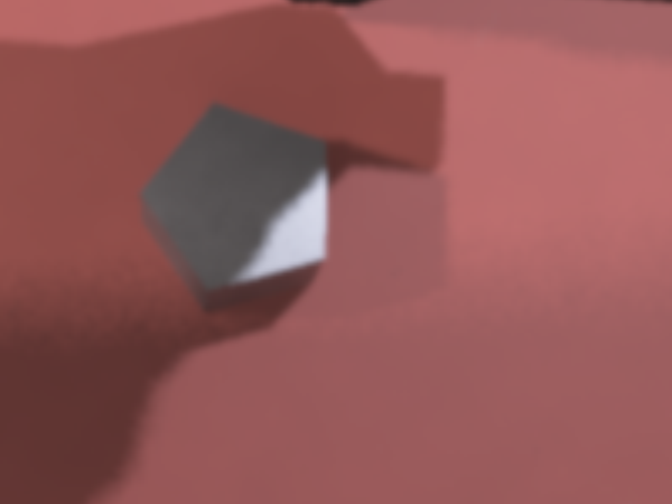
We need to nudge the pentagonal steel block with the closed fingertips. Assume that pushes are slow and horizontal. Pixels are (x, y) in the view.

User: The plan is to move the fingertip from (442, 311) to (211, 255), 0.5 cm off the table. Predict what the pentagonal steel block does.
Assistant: It slides, and turns clockwise by about 65° (seen from above).
